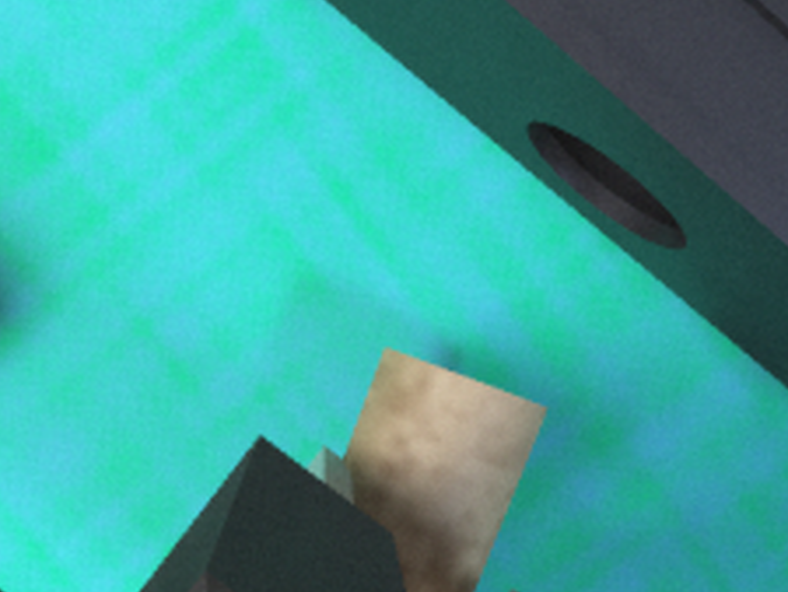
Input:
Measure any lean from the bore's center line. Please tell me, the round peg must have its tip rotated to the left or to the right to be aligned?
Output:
To the right.
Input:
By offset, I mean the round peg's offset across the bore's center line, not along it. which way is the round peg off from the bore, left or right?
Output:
right
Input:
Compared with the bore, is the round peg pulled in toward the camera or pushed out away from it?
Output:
Pushed out
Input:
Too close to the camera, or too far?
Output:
Too far.
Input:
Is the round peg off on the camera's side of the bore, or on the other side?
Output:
the other side
